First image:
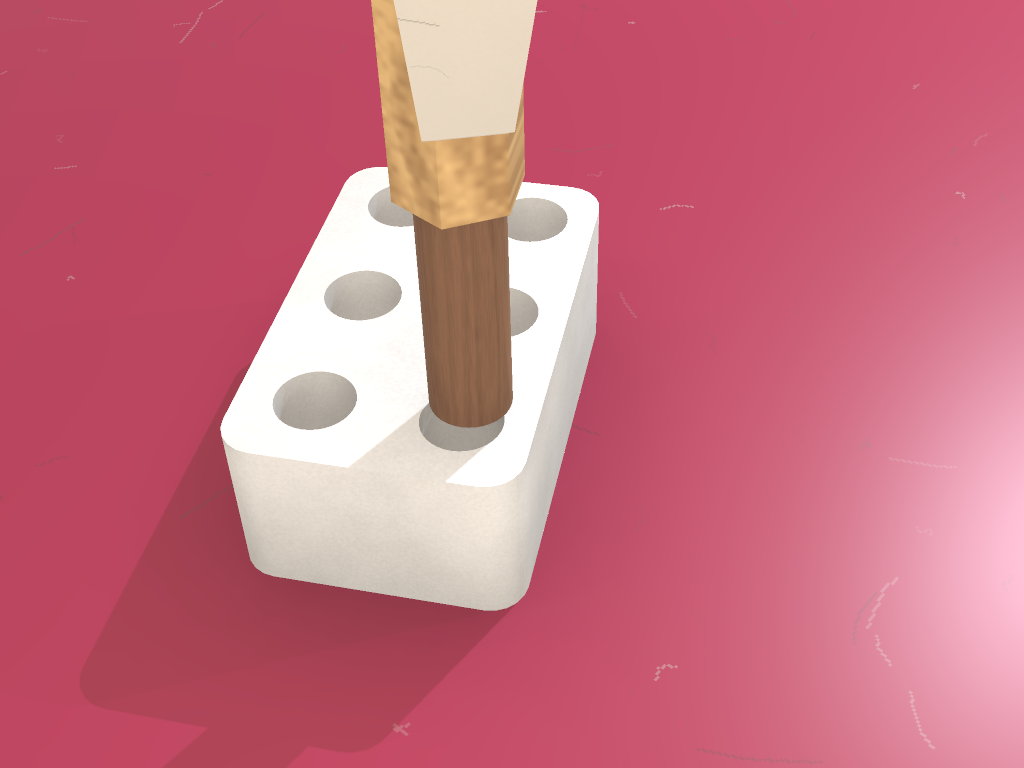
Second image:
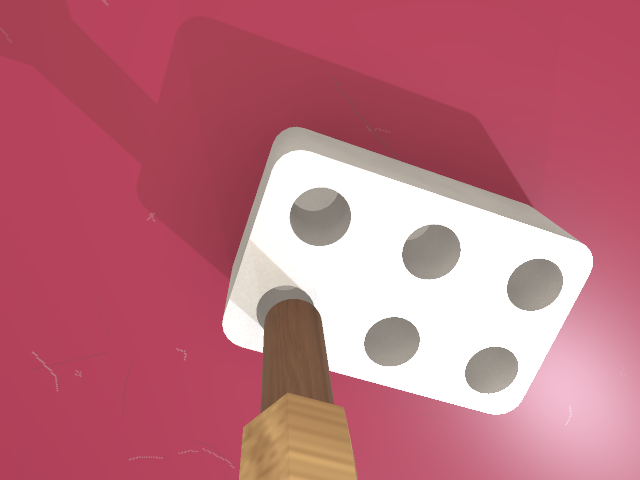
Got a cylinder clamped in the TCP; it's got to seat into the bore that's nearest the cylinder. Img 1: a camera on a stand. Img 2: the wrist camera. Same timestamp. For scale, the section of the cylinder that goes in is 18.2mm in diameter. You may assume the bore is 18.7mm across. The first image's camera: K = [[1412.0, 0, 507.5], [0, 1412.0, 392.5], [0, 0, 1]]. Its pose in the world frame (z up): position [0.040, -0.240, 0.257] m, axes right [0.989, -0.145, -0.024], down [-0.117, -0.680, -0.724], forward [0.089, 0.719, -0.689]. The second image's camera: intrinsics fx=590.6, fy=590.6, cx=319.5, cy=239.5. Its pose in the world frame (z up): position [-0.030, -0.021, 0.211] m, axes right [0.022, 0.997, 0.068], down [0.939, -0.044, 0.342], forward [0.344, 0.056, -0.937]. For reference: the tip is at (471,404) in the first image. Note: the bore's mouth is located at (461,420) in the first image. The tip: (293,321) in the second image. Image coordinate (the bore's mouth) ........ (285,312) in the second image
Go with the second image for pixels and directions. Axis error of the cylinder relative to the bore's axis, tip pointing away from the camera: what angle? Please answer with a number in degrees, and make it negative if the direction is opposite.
0
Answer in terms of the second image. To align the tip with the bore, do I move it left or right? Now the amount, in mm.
Left, 2 mm
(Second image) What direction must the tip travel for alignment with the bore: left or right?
Left
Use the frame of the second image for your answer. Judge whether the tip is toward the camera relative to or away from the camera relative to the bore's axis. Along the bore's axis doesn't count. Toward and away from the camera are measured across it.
Away
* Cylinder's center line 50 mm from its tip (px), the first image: (460,218)
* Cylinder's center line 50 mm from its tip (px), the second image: (298,421)
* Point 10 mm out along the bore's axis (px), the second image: (286,327)
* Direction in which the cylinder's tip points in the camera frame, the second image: [-0.07, -0.34, 0.94]
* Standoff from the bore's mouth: 2 mm
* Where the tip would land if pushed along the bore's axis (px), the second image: (292,318)
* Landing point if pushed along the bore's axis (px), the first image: (471,412)
